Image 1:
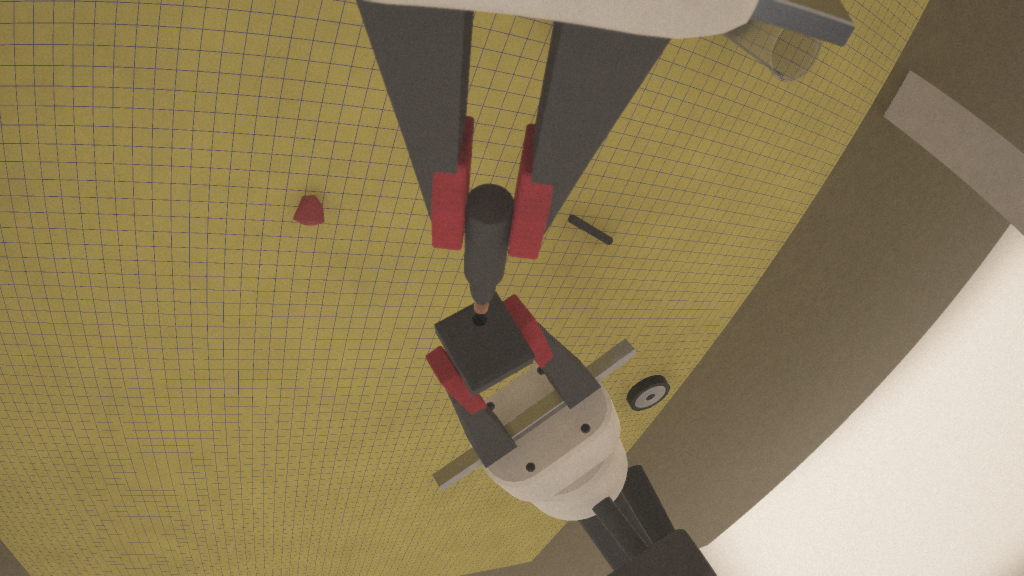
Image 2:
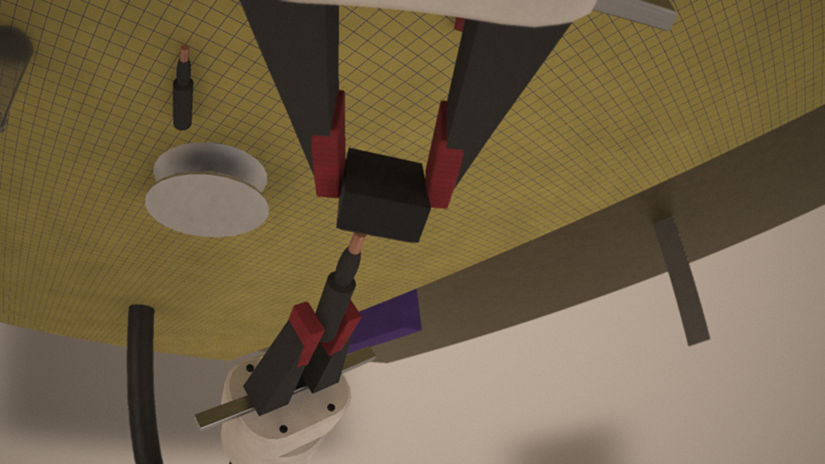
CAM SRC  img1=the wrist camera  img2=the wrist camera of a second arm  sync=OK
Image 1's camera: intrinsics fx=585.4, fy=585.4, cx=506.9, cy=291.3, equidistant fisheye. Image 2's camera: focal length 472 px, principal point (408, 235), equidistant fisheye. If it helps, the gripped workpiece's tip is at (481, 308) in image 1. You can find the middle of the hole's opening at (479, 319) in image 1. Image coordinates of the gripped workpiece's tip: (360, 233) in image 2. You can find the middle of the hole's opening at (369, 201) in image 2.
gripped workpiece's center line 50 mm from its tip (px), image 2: (330, 310)
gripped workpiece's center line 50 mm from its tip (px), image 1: (487, 236)
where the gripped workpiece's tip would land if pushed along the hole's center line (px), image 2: (369, 201)
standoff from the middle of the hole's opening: 1.5 cm
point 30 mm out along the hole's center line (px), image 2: (352, 262)
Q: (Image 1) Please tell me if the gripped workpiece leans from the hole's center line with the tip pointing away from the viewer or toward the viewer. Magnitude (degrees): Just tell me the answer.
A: toward, 7°
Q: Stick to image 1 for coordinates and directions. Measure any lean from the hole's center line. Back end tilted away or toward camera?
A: away
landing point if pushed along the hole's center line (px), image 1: (480, 319)
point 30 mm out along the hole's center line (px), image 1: (481, 294)
